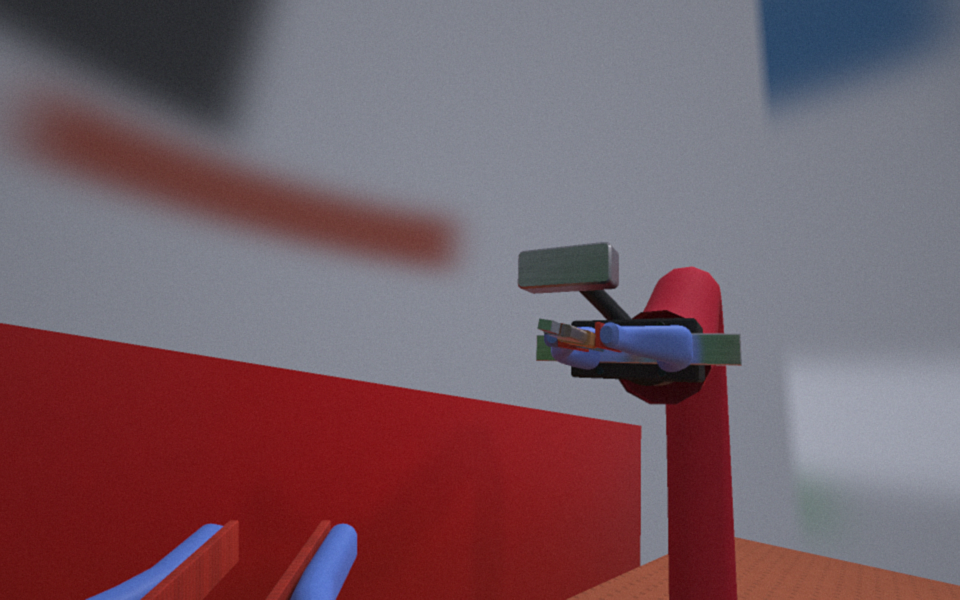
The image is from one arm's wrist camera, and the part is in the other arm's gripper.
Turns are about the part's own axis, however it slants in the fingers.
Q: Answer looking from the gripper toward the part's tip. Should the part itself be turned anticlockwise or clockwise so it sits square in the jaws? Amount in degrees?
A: 10 degrees clockwise

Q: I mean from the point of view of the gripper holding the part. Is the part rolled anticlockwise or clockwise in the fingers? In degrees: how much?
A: 10 degrees anticlockwise
